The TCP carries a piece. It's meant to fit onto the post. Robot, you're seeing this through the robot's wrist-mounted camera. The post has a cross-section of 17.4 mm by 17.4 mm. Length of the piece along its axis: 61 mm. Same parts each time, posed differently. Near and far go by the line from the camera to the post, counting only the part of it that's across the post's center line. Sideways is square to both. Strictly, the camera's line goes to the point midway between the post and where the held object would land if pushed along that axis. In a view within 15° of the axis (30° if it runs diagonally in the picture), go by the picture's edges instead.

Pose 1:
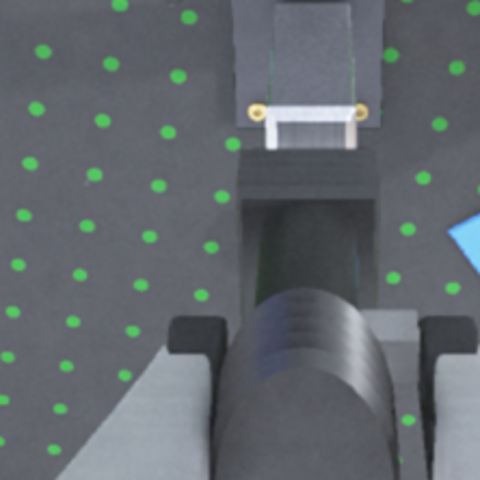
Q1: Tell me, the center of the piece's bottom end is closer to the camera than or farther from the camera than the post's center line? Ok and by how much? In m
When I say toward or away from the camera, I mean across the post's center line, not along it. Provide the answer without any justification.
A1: 0.0000 m
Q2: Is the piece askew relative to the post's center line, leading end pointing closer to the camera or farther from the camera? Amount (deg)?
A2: 0.0°
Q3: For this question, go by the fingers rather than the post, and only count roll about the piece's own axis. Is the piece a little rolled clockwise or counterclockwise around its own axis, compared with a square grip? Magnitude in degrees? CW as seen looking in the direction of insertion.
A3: 0.0°
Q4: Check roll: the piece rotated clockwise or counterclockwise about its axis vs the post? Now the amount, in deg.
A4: 0.0°
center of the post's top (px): (311, 150)
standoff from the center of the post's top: 0.0150 m

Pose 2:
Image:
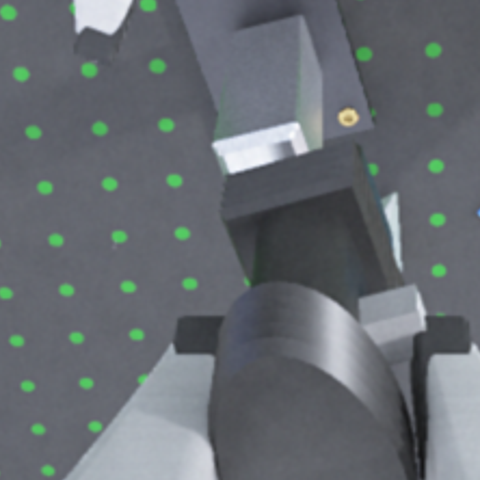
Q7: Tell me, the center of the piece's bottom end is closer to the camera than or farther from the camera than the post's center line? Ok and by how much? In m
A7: 0.0019 m closer
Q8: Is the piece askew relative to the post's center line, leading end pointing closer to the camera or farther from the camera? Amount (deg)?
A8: 3.0° farther
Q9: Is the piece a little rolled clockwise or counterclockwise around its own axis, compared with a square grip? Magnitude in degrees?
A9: 17.8° counterclockwise
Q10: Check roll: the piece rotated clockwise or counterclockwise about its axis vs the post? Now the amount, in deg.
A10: 2.1° counterclockwise
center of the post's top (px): (267, 175)
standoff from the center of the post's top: 0.0115 m

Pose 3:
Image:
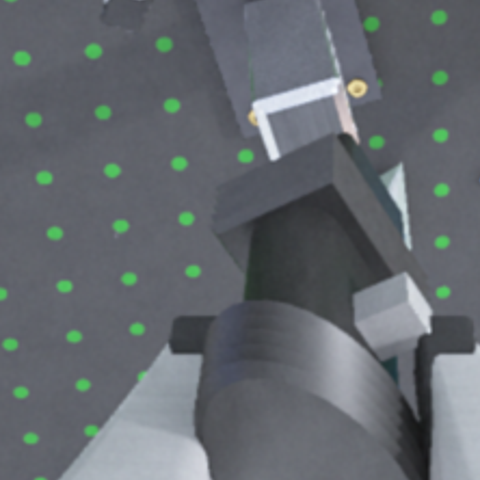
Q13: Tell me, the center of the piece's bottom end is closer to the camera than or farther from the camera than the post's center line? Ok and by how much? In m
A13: 0.0052 m farther
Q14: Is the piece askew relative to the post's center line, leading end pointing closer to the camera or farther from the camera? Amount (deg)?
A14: 0.7° closer
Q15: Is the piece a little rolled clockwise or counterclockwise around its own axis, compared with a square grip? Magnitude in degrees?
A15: 29.2° counterclockwise
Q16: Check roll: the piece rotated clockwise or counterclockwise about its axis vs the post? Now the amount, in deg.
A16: 14.1° counterclockwise
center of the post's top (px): (308, 133)
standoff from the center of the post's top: 0.0142 m

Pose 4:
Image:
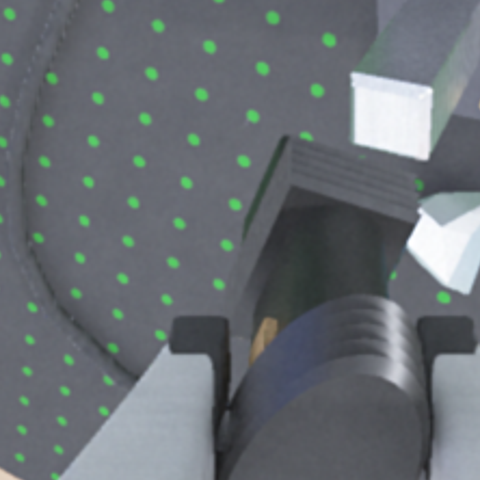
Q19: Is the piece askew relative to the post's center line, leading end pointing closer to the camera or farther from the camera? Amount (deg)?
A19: 10.2° farther
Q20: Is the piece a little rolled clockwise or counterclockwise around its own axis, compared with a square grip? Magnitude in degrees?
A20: 21.1° clockwise
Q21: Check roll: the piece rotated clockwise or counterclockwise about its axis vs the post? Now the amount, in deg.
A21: 21.1° clockwise
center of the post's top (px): (386, 121)
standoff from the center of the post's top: 0.0296 m

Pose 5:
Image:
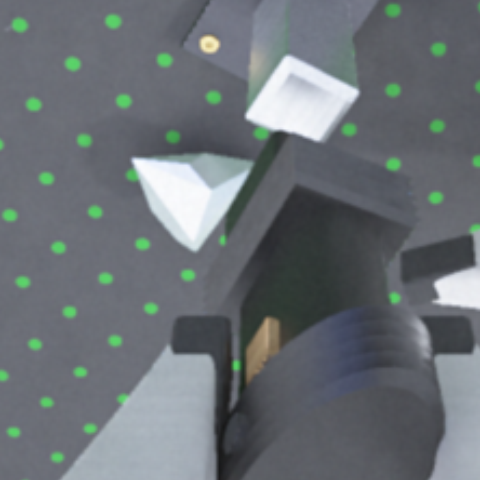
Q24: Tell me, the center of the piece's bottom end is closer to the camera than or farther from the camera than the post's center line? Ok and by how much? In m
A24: 0.0002 m farther
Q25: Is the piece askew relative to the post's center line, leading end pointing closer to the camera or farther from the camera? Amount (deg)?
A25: 1.2° closer
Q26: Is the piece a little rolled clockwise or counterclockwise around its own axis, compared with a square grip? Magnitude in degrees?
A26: 27.5° clockwise
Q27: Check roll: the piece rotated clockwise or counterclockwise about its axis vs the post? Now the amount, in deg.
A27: 3.8° counterclockwise
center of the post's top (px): (302, 110)
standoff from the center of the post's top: 0.0266 m

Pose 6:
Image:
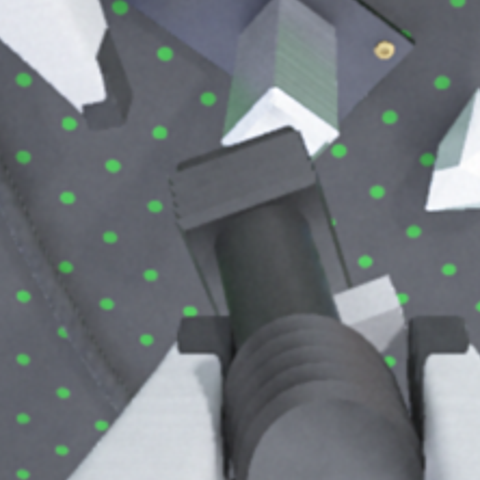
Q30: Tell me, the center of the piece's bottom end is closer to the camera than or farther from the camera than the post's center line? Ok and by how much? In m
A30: 0.0060 m closer
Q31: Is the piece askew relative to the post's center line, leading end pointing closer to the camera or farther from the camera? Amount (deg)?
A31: 4.3° closer
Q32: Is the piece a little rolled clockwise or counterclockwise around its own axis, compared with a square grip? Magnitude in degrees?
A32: 13.1° counterclockwise
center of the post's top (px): (279, 144)
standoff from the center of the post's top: 0.0231 m

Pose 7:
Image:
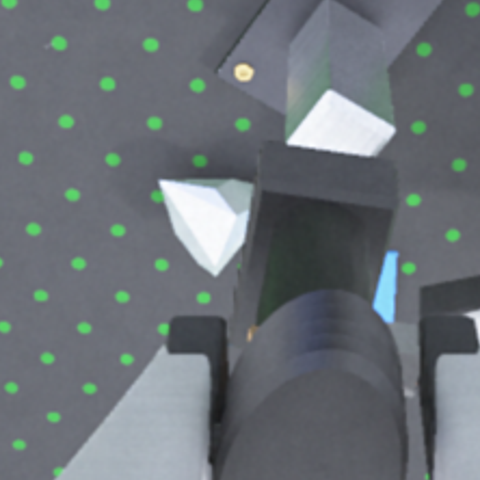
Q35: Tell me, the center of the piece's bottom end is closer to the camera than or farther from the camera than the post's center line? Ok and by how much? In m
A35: 0.0076 m closer
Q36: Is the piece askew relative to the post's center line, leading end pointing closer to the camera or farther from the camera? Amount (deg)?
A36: 0.4° closer
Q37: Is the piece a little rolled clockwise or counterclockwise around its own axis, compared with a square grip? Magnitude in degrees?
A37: 10.1° clockwise
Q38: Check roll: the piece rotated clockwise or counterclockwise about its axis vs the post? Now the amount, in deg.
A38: 24.2° counterclockwise
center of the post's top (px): (339, 144)
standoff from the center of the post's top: 0.0287 m
